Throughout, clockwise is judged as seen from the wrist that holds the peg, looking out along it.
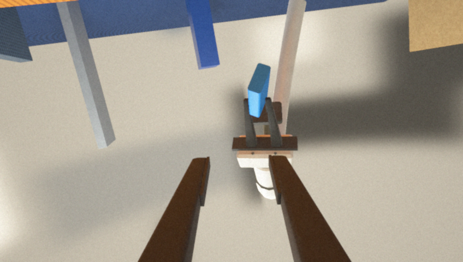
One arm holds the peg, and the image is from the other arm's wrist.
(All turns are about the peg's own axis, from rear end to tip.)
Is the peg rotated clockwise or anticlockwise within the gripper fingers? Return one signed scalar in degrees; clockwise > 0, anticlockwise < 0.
-20

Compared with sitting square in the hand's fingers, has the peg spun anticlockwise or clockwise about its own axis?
anticlockwise

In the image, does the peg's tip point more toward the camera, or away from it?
toward
